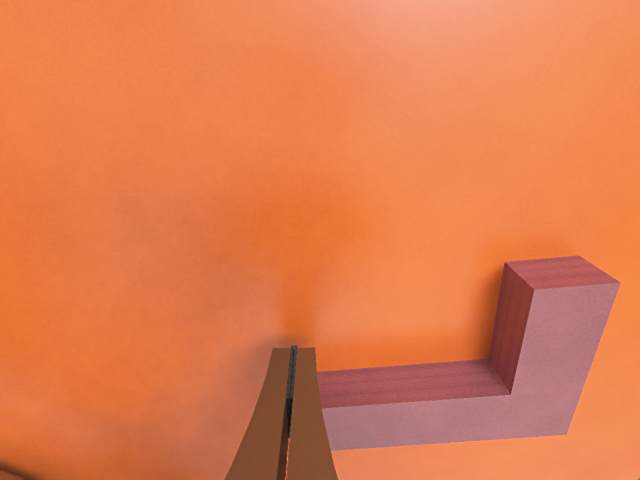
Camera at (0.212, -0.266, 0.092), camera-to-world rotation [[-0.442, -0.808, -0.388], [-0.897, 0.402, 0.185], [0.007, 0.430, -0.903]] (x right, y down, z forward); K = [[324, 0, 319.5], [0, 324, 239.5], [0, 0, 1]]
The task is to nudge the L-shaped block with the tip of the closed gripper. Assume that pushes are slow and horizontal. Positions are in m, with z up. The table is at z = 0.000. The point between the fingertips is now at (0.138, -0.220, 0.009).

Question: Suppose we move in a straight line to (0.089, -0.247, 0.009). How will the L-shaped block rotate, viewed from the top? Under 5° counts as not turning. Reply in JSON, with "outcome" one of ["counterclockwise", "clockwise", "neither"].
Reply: {"outcome": "counterclockwise"}
